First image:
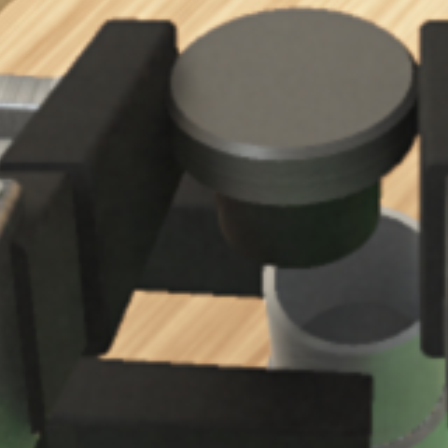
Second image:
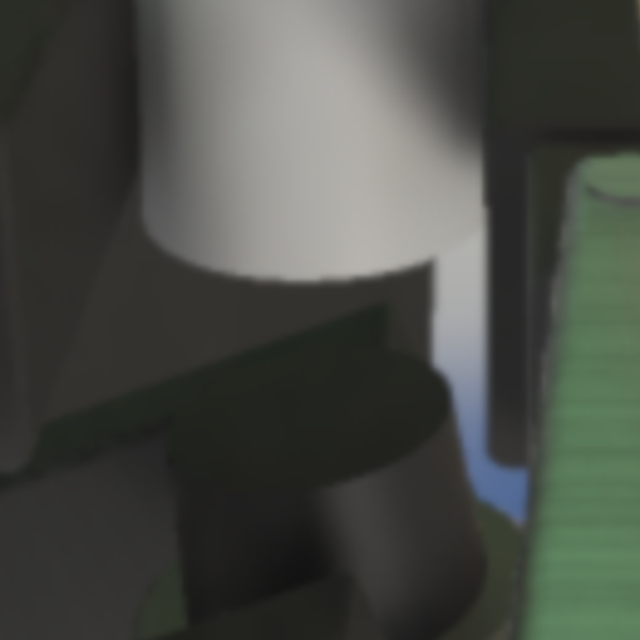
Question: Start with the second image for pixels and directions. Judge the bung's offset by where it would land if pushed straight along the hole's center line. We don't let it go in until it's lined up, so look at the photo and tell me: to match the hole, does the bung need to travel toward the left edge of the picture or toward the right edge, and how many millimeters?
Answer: Toward the right edge, 1.0 mm
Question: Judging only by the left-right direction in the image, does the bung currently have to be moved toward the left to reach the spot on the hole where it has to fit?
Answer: No
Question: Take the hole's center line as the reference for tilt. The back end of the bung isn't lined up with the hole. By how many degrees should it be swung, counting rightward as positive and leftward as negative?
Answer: -6.9°
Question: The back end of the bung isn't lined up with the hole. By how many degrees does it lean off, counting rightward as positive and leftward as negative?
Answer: +6.9°
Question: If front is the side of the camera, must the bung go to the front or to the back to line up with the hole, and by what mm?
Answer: To the back, 7.1 mm.
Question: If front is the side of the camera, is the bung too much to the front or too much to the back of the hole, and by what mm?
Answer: Too much to the front, 7.1 mm.
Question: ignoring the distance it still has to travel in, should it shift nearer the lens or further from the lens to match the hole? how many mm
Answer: further from the lens, 7.1 mm
